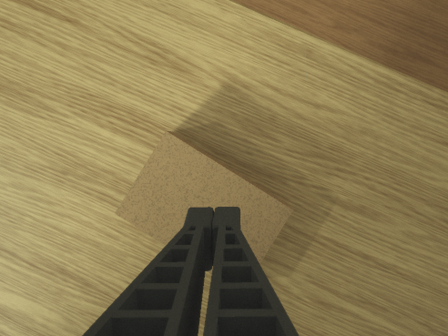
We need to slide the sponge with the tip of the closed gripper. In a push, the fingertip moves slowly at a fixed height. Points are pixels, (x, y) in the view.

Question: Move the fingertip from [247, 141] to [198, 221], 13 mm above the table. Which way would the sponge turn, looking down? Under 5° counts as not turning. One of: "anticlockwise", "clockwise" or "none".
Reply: none

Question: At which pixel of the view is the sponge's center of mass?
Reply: [205, 208]

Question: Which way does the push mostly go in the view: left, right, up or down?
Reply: down
